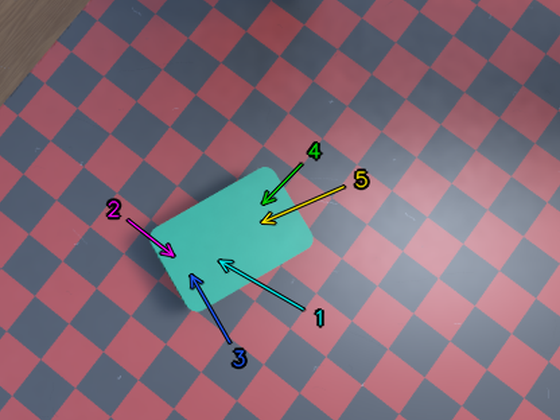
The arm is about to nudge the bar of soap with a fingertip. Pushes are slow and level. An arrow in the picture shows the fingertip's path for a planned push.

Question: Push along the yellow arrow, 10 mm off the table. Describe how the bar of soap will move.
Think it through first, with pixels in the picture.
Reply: The push goes from (343, 186) to (262, 222).
In the picture, it goes mostly left.
The center of mass is at (228, 239).
The push's line passes through the center of mass.
Pushing left, through the center of mass, slides it with almost no turn.
Answer: It slides along with almost no turn.
